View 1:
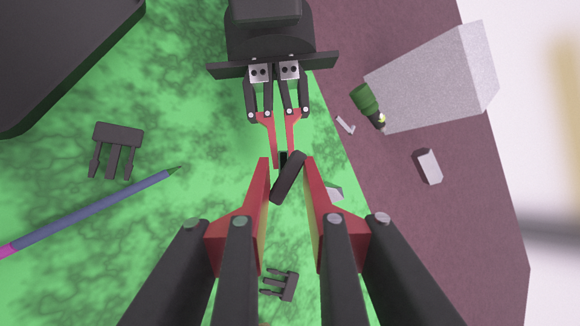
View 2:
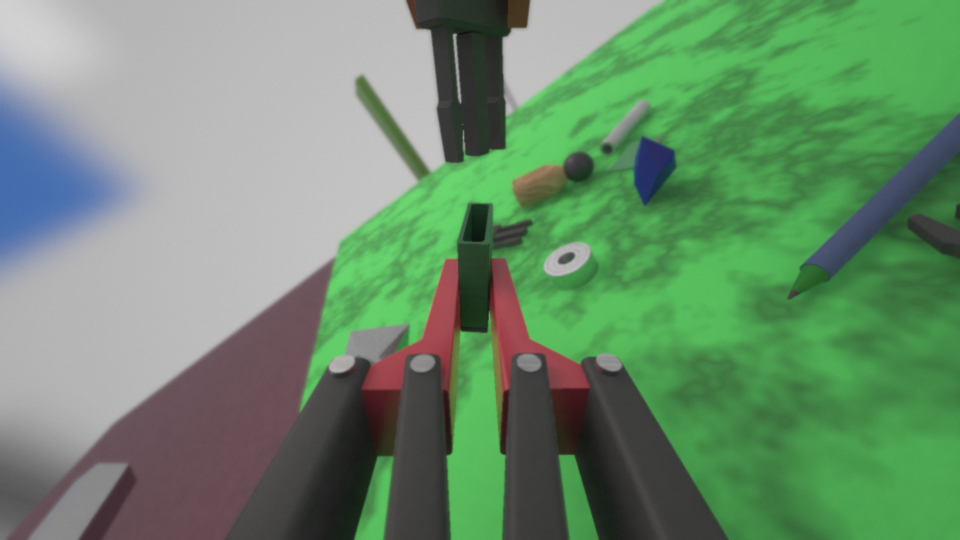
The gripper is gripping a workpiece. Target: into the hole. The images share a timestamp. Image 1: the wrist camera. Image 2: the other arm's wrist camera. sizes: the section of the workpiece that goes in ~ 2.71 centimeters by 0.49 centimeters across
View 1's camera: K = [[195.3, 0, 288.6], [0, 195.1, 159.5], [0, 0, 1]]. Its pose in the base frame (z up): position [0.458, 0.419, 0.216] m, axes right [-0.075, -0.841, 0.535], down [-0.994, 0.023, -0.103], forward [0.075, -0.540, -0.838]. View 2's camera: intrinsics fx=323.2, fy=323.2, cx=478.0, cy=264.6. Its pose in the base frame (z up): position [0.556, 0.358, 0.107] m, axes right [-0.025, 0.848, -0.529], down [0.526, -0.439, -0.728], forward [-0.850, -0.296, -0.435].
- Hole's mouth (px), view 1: (283, 168)
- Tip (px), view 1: (283, 172)
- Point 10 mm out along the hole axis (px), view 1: (283, 168)
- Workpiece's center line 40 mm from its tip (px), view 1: (287, 176)
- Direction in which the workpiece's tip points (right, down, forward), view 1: [-0.08, 0.01, 1.00]
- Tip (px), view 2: (477, 155)
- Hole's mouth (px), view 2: (477, 220)
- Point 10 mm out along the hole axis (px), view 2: (476, 189)
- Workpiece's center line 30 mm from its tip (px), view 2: (469, 29)
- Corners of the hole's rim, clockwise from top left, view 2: (471, 203), (489, 204), (484, 242), (461, 241)
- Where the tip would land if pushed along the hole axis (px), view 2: (478, 216)
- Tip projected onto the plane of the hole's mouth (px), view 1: (283, 172)
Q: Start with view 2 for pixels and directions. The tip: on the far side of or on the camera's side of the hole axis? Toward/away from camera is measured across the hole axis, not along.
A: Far side
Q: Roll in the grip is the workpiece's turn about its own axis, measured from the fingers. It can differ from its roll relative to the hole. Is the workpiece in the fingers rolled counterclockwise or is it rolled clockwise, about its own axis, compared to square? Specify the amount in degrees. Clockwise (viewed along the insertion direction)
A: Clockwise, 31°
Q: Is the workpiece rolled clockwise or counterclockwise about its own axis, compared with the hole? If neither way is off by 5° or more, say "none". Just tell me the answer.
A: Clockwise
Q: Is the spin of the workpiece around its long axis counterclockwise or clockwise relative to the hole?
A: Clockwise
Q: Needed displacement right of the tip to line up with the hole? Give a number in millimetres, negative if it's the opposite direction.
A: -0.3
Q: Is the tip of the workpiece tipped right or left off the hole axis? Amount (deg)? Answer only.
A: Right, 4°
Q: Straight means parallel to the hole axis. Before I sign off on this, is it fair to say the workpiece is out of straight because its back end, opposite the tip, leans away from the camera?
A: Yes
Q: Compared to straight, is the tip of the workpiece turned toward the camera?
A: Yes
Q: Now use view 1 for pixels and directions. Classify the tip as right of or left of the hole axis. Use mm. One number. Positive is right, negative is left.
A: +0.1
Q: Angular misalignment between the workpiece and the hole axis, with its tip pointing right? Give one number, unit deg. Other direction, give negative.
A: -4
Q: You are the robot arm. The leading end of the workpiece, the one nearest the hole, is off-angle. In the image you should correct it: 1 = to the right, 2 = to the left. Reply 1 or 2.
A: 1
